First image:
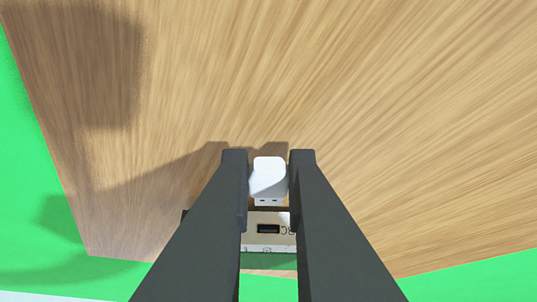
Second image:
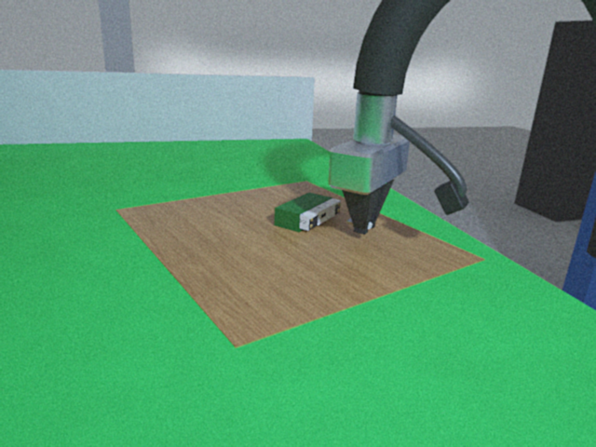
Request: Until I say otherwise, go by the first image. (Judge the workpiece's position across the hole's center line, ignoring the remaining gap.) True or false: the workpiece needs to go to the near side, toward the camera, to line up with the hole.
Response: False

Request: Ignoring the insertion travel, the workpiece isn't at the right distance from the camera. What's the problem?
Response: It's too close to the camera.
